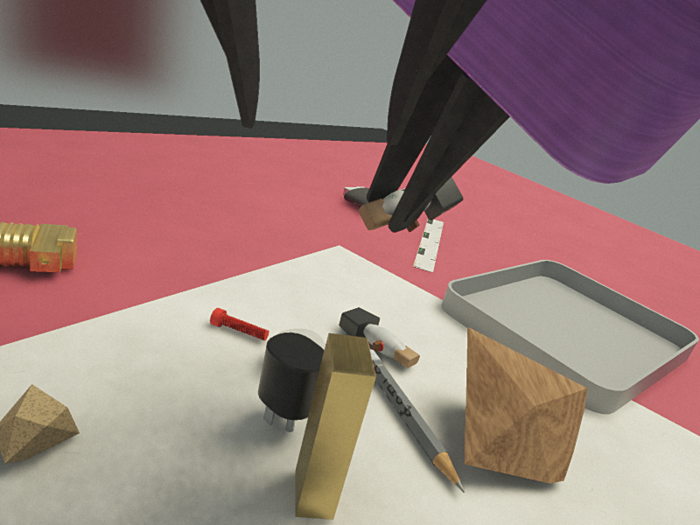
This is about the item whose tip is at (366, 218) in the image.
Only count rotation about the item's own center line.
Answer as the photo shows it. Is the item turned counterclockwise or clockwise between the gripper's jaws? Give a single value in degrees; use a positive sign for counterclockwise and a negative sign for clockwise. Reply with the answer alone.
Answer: -17
